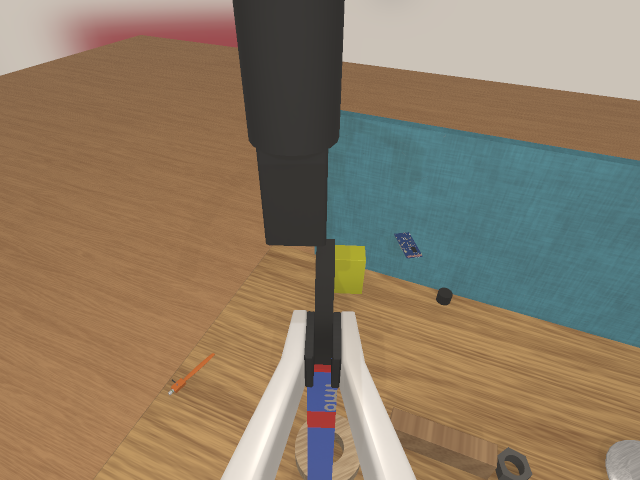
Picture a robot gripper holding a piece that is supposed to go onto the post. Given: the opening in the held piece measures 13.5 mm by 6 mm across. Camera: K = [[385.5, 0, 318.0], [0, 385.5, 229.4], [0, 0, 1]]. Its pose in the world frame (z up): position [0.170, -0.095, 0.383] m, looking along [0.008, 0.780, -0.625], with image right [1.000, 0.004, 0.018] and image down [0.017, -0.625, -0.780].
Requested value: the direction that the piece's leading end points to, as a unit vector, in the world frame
[0.01, -0.02, -1.00]
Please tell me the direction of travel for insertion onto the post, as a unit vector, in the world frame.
[0.01, -0.11, -0.99]
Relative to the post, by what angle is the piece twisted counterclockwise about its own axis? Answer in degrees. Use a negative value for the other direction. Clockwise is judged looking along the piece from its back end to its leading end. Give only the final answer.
0
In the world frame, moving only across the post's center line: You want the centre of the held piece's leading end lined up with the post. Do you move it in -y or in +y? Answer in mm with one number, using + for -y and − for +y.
-0.3
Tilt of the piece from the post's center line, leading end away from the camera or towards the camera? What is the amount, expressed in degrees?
Away, 5 deg
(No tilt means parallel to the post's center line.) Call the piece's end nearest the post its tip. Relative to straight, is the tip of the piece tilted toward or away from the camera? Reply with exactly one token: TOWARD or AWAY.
AWAY
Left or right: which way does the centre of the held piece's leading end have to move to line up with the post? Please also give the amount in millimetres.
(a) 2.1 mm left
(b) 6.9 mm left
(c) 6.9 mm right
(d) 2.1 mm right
c
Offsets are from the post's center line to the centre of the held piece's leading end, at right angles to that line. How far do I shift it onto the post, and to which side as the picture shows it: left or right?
6.9 mm to the right
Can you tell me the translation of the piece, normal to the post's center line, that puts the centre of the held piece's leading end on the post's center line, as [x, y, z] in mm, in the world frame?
[6.9, 0.3, 0.0]
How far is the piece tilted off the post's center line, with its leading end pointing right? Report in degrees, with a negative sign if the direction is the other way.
1
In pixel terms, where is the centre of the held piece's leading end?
x=298, y=219
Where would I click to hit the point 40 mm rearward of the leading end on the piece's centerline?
x=293, y=47
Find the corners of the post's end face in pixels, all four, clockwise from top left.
x=317, y=238, x=334, y=238, x=335, y=266, x=315, y=265
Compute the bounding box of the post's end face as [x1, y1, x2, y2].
[315, 238, 335, 266]
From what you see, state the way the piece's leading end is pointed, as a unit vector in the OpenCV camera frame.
[0.00, 0.79, 0.61]
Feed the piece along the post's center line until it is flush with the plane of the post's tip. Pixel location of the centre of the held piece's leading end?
x=299, y=252
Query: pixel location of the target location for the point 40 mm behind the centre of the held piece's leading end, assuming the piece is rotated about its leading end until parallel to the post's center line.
x=295, y=44
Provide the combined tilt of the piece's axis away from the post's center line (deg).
5 deg
